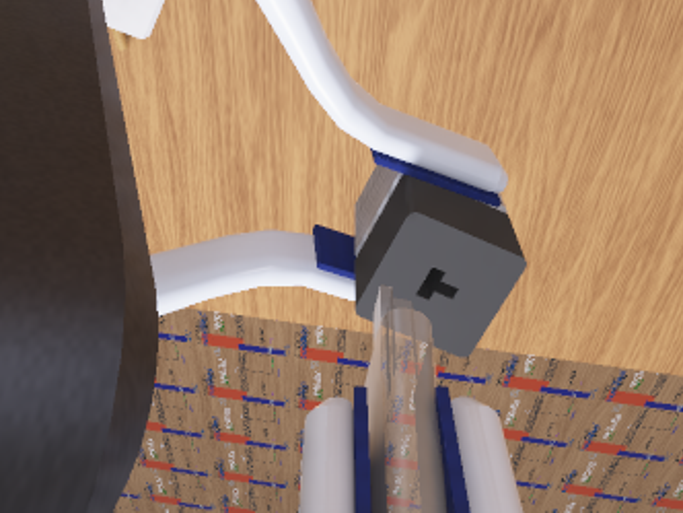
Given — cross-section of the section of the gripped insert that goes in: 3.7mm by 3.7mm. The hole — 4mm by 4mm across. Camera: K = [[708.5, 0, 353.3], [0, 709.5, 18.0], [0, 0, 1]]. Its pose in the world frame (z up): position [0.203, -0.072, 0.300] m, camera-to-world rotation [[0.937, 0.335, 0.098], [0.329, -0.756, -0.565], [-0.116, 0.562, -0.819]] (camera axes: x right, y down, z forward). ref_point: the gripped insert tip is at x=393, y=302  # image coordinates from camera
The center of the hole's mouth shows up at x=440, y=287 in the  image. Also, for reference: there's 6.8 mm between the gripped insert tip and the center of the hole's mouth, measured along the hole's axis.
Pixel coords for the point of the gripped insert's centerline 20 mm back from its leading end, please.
x=403, y=474

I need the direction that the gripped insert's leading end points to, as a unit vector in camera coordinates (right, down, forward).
[0.02, -0.27, 0.96]

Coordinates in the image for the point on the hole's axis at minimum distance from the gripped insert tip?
x=447, y=329

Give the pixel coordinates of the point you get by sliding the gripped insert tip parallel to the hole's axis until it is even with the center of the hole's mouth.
x=390, y=261

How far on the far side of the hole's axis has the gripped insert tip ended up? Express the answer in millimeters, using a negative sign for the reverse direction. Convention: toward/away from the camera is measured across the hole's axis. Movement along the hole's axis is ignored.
-4.2

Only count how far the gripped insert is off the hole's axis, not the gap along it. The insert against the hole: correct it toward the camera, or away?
away

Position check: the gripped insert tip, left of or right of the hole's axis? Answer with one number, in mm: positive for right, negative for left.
-5.2

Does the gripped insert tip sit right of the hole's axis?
no

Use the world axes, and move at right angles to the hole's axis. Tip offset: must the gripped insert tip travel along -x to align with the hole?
no

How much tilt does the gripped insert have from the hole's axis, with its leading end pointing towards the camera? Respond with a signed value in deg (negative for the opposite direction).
-1

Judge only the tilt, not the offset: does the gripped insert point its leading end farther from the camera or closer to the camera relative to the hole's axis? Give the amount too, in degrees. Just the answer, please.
farther, 1°

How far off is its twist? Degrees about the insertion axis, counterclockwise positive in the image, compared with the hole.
+14

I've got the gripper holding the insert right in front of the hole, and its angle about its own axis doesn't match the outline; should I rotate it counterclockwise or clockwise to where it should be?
Rotate it 14° clockwise.

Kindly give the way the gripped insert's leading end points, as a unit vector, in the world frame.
[0.02, -0.33, -0.94]

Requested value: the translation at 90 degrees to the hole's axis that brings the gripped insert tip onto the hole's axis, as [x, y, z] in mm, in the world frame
[6.5, -1.2, 0.4]

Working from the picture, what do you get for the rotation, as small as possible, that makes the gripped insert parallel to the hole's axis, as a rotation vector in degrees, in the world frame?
[0, 1, 0]

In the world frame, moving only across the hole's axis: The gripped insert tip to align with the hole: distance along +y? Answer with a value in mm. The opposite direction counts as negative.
-1.2
